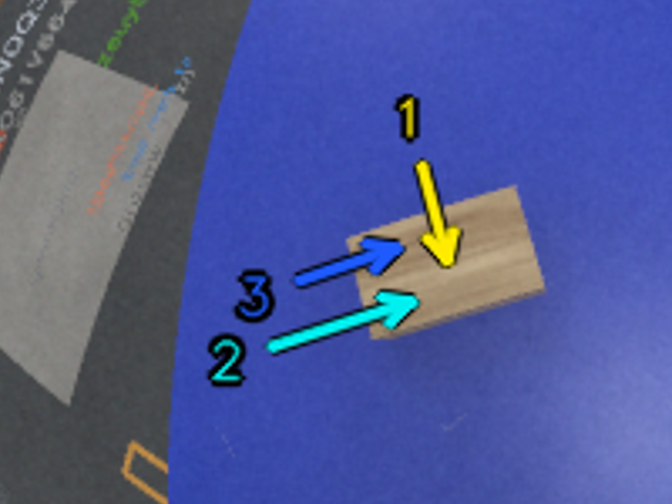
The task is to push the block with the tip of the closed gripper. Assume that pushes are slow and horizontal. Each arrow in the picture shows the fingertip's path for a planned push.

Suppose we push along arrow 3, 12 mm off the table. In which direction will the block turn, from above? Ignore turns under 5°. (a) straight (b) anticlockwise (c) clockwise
c

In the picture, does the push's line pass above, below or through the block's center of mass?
Above it

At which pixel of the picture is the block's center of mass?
(448, 266)

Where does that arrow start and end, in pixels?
From (299, 280) to (396, 248)
